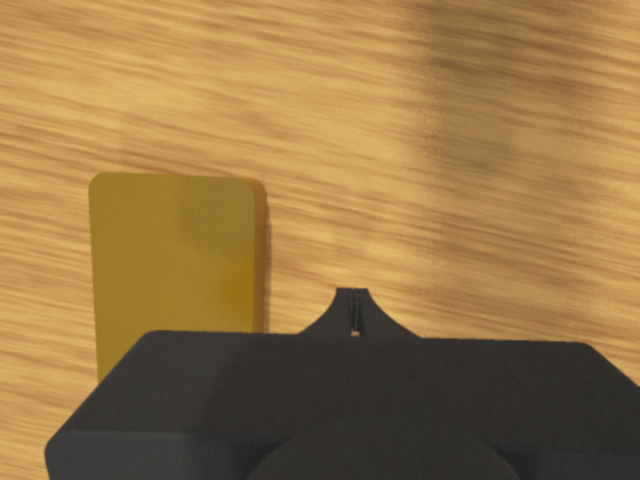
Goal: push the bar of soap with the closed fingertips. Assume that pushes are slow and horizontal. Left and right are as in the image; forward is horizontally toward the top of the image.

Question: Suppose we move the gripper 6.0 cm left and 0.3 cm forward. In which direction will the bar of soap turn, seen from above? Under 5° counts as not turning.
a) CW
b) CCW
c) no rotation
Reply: c
